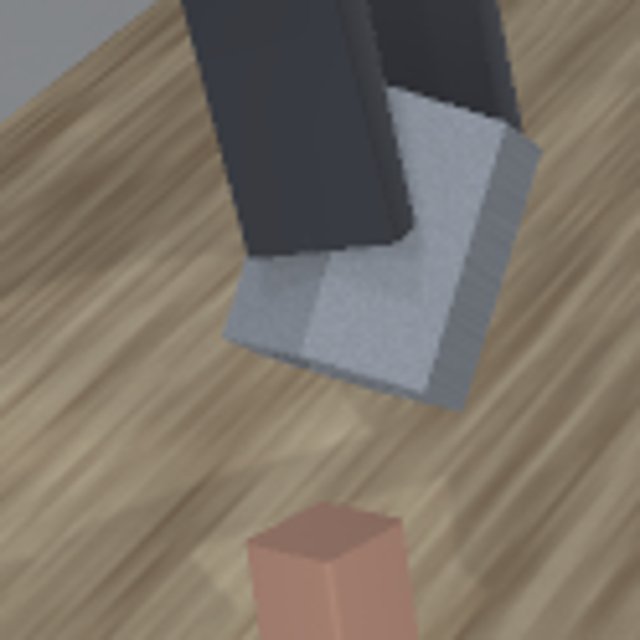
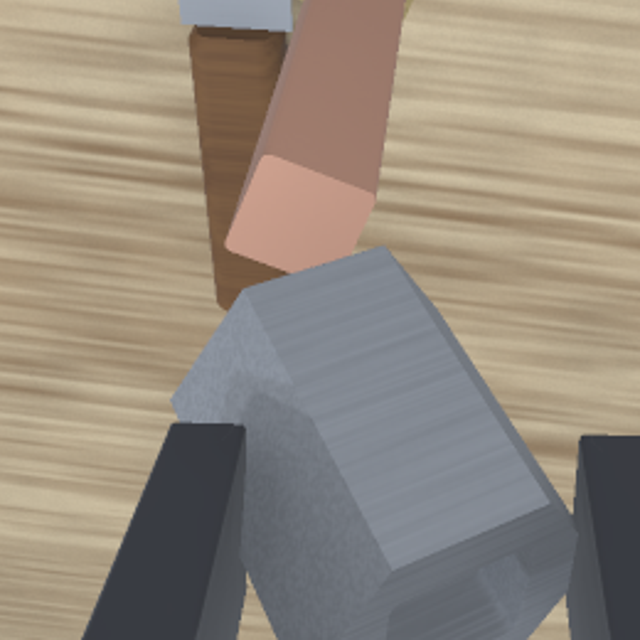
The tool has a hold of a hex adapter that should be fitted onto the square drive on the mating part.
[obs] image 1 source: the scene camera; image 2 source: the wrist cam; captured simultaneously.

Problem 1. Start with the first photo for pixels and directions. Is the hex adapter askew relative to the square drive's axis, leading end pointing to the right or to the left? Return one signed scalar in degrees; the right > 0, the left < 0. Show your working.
Leading end at (342, 375)
20 mm back along its center line: (396, 198)
If it were straight, that would be at (317, 200)
The difference has a component of 79.5 px to the right
At about 9.44 px/mm, that's 79.5 / 9.44 = 8.4 mm
Its rear end leans asin(8.4 / 20) = 25° that way, so its leading end points to the left
Answer: -25
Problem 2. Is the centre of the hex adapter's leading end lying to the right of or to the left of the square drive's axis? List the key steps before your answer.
Leading end at (342, 375), square drive at (323, 531)
Gap along the axis ≈ 17.2 mm
Pushed straight on, it lands at (363, 521)
Its miss has a component of 40.1 px to the right
Scale that way ≈ 9.24 px/mm
Offset = 40.1 / 9.24 = 4.3 mm
Answer: right
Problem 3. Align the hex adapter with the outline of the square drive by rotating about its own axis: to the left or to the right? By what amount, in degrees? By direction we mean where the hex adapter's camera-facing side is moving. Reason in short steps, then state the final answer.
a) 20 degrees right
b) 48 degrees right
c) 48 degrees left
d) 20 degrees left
Across its leading end, its midline runs from (243, 348) to (443, 403)
Matched to the square drive, that would run from (262, 355) to (425, 396)
So it's rolled about 20° to the right
Answer: d
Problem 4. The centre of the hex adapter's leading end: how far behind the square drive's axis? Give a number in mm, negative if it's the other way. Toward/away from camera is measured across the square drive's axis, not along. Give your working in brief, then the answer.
The first photo: leading end at (342, 375), square drive at (323, 531)
The second photo: leading end at (308, 350), square drive at (299, 222)
Let g be the gap along the axis, d the offset away from the first photo's camera, and s the offset to the right in the first photo
s ≈ 4.3 mm
In the first photo it looks 16.4 mm out along the axis: 0.92 g + 0.38 d = 16.4
In the second photo it looks 3.6 mm across the axis (right is positive): 0.81 d + 0.59 s = 3.6
Solving: g = 17.3 mm, d = 1.3 mm
Answer: 1.3
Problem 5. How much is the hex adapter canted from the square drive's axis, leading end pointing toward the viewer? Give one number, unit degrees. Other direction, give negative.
23
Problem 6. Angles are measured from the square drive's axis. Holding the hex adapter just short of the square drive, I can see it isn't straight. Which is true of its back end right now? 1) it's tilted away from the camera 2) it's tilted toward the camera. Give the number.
1
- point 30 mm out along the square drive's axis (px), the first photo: (286, 273)
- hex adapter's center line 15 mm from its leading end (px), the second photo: (377, 474)
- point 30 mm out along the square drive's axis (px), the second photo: (255, 407)
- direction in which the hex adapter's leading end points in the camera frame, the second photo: [-0.48, -0.59, 0.65]
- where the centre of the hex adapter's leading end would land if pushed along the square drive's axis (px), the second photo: (328, 251)
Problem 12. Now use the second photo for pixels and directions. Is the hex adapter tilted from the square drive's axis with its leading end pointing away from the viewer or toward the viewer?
toward
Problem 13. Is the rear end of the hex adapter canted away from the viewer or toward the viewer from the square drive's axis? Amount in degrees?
10 degrees away
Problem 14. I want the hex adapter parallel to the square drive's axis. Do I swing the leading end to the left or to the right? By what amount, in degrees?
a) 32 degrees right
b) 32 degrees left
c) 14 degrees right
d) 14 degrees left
a
